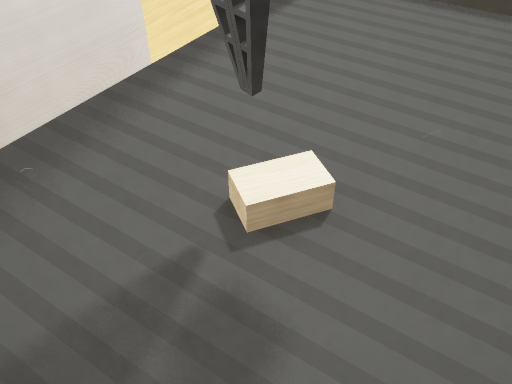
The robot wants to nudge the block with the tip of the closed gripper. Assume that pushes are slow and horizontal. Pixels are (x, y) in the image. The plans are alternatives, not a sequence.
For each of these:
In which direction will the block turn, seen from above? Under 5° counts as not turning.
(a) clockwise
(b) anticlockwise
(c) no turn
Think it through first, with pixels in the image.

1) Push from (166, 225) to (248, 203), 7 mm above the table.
Center of mass: (280, 189)
The line of the push goes through the center of mass.
That leaves almost no lever to turn it.
Answer: c

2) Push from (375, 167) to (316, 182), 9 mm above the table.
Center of mass: (280, 189)
Looking along the push, its line passes 1 mm left of the center of mass.
That leaves almost no lever to turn it.
Answer: c
